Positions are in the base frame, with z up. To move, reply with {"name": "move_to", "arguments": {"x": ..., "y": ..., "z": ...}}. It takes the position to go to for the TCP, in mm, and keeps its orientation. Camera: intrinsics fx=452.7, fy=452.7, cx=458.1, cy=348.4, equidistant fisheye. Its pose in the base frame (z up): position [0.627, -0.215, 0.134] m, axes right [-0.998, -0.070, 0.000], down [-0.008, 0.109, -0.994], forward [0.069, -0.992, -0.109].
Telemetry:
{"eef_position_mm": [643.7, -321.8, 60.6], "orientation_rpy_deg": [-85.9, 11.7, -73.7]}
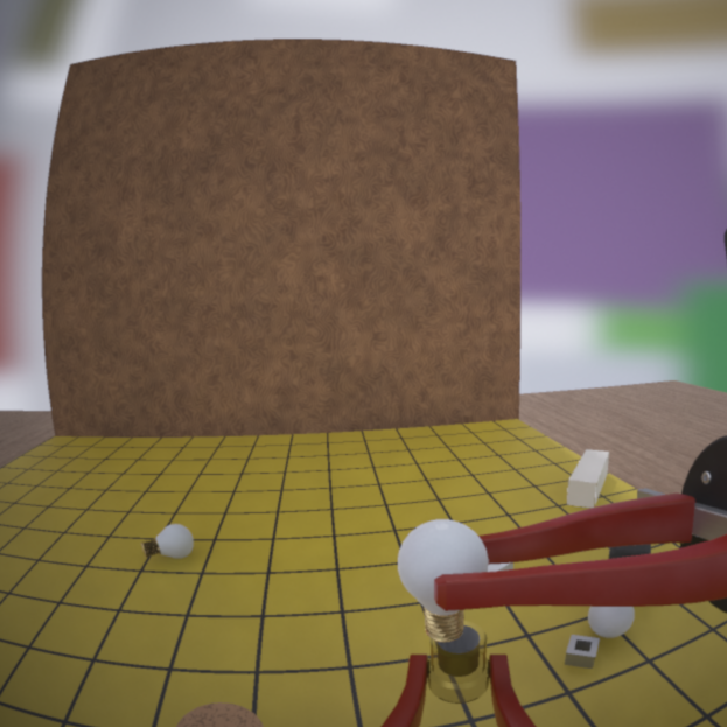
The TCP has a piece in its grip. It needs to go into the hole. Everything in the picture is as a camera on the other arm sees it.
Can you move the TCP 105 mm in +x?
{"name": "move_to", "arguments": {"x": 748.7, "y": -321.8, "z": 60.6}}

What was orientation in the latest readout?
[-85.9, 11.7, -73.7]
